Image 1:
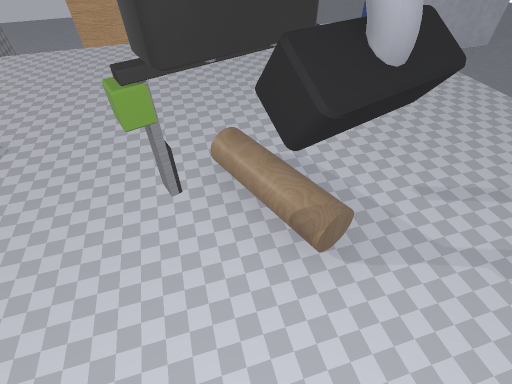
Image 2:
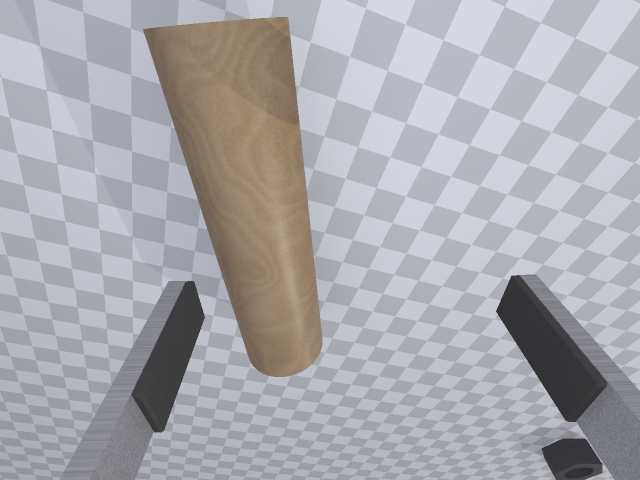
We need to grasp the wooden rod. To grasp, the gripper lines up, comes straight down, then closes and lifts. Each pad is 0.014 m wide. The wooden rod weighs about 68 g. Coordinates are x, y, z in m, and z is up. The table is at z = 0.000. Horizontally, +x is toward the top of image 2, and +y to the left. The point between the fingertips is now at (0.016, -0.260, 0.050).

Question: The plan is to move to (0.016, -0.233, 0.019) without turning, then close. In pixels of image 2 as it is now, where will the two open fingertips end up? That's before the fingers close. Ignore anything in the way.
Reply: (144, 236) and (380, 233)

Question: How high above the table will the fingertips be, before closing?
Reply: 0.019 m

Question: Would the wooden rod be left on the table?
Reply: No.
